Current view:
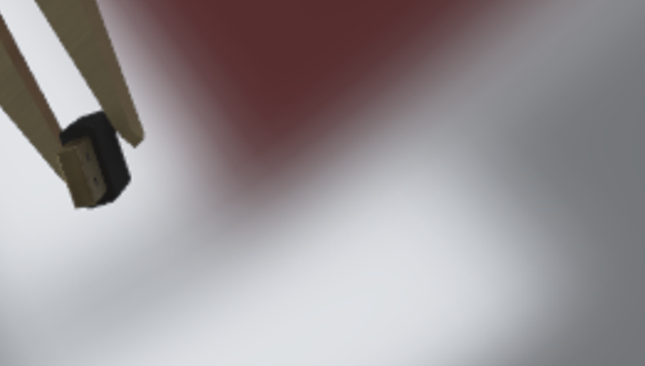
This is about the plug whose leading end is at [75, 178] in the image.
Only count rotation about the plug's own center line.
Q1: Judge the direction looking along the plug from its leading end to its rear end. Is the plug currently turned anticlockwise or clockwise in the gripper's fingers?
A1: Clockwise

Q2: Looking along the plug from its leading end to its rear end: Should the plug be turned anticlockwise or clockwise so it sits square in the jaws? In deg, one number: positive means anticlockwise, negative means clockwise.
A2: +24

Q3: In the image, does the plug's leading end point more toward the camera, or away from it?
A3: Toward
